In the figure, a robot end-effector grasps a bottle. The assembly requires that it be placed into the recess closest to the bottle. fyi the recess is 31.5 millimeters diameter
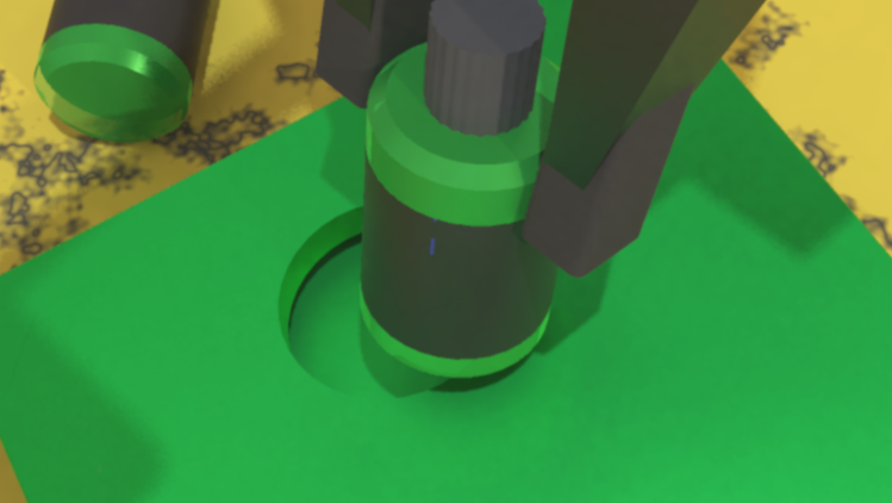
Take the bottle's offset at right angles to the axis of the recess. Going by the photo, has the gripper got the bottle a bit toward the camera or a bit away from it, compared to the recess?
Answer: A bit toward the camera, 7.5 mm.
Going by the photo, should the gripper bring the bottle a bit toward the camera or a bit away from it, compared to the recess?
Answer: A bit away from the camera, 7.5 mm.
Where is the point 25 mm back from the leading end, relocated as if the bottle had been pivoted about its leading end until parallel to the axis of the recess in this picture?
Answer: [430, 212]
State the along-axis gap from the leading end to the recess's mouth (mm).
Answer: 4.8
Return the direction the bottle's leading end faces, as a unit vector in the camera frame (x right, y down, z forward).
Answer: [-0.06, 0.63, 0.77]
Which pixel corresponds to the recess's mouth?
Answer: [388, 296]
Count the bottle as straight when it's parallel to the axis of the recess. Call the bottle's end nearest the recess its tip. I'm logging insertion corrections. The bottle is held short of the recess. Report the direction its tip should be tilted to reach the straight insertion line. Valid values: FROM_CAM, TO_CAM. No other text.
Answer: FROM_CAM
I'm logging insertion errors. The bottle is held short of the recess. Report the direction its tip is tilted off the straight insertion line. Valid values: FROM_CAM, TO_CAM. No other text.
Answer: TO_CAM
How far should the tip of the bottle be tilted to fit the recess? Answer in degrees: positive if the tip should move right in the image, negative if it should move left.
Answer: +13°
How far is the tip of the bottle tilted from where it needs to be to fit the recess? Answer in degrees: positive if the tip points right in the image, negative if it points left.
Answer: -13°
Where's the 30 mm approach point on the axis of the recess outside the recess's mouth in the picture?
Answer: [351, 180]
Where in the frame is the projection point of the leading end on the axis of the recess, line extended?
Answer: [383, 279]
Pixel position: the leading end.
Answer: [453, 309]
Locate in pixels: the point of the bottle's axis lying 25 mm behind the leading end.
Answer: [468, 181]
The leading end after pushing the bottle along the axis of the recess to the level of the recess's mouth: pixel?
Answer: [457, 325]
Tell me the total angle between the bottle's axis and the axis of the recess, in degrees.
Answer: 15
